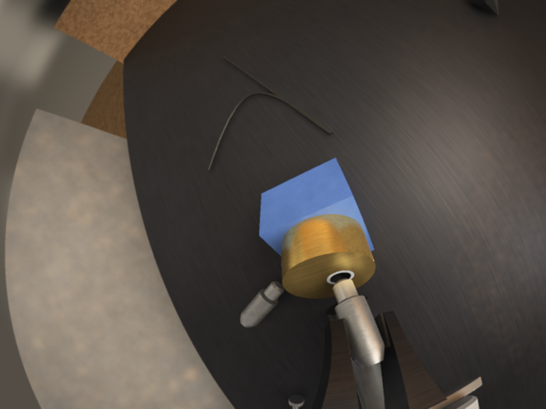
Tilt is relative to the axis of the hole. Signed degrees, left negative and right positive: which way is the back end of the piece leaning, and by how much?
+10°
